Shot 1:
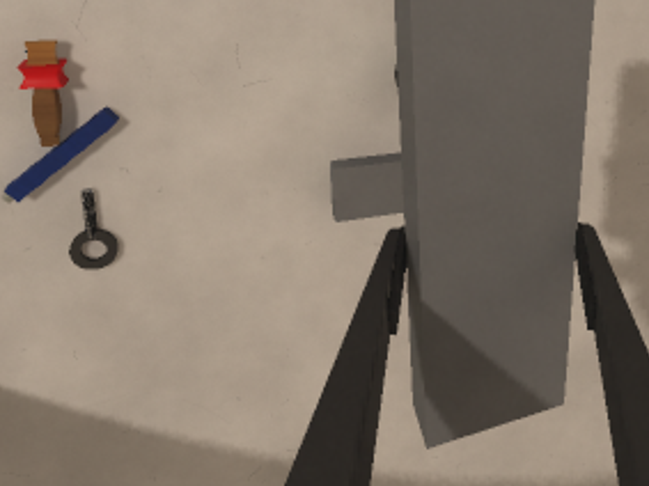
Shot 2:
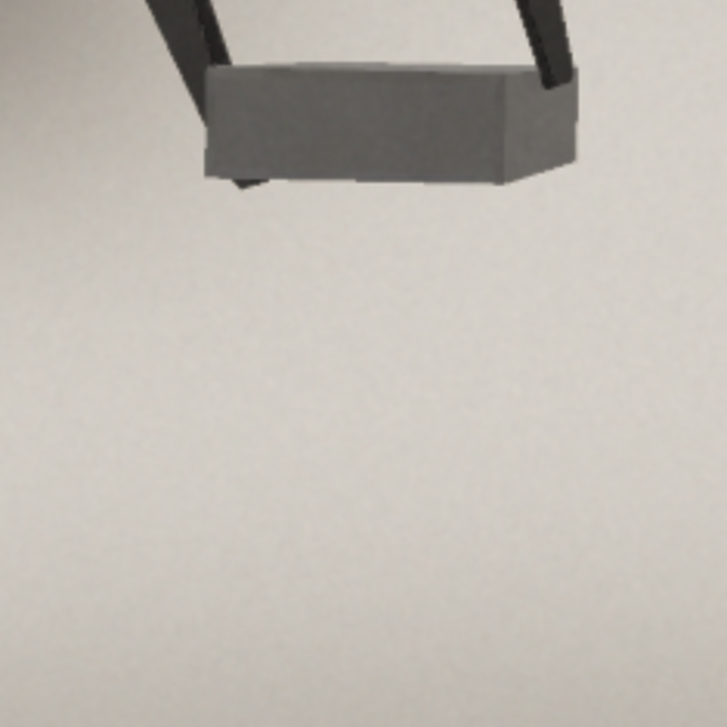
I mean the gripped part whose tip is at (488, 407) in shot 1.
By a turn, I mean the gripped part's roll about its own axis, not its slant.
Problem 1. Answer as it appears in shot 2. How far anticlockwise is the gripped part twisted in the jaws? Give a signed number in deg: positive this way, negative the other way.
-19
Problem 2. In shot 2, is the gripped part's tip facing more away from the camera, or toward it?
Toward
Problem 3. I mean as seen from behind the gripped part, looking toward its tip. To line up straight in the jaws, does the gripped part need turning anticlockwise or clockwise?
Clockwise
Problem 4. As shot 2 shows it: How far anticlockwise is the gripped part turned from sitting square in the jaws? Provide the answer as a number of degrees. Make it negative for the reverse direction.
-19
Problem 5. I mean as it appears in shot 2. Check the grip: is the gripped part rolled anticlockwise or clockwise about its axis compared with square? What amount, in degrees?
Clockwise, 19°
